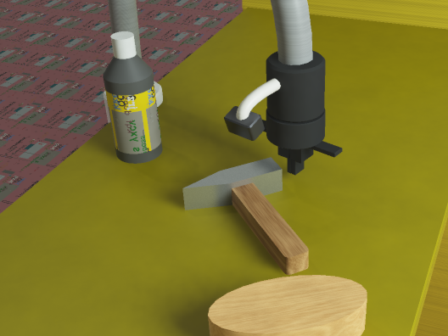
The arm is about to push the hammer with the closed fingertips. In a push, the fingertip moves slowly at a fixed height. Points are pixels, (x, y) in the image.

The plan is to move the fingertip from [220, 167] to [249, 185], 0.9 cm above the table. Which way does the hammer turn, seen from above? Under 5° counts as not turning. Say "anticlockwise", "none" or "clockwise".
clockwise
